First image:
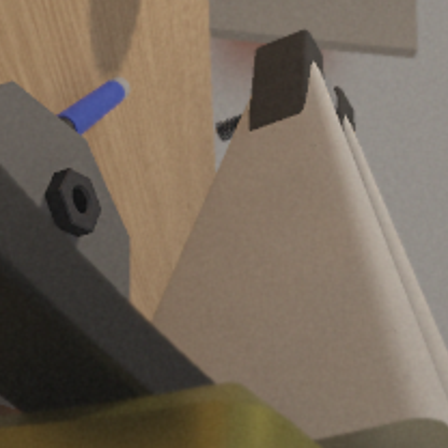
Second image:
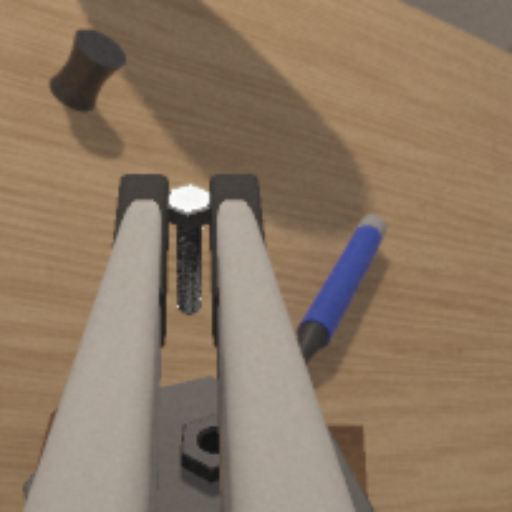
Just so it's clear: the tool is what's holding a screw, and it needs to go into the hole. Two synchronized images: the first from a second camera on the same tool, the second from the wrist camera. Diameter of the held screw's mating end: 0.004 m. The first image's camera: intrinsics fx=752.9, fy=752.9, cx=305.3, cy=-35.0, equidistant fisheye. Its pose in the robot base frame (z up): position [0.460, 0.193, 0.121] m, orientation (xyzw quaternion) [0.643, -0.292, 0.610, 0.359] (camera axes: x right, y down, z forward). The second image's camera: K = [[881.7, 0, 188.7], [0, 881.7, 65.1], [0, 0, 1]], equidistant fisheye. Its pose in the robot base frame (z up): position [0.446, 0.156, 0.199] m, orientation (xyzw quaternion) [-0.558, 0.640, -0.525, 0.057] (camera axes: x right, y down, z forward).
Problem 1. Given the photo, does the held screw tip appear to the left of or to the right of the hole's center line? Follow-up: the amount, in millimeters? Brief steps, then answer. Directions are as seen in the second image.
Tip at (189, 307), hole at (214, 440)
Gap along the axis ≈ 34.8 mm
Pushed straight in, it lands at (189, 439)
Its miss has a component of 25.1 px to the left
Scale that way ≈ 5.38 px/mm
Offset = 25.1 / 5.38 = 4.7 mm
Answer: left, 4.7 mm
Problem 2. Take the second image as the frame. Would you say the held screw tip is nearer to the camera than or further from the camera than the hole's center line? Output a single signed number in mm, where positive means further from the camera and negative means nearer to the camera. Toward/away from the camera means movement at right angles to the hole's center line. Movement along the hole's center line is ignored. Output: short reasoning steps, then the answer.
The second image: tip at (189, 307), hole at (214, 440)
The first image: tip at (219, 132), hole at (82, 199)
Let g be the gap along the axis, d the offset away from the second image's camera, and s the offset to the right in the second image
s ≈ -4.7 mm
In the second image it looks 21.3 mm out along the axis: 0.61 g + 0.79 d + 0.02 s = 21.3
In the first image it looks 27.4 mm out along the axis: 0.83 g + 0.45 d + 0.33 s = 27.4
Solving: g = 34.7 mm, d = 0.3 mm
Answer: +0.3
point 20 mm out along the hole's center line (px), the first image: (164, 173)
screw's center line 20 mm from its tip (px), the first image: (320, 95)
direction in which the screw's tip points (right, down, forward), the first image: [-0.90, 0.38, 0.20]
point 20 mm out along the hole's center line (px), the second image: (216, 369)
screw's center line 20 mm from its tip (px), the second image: (189, 208)
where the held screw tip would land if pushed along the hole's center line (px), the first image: (69, 183)
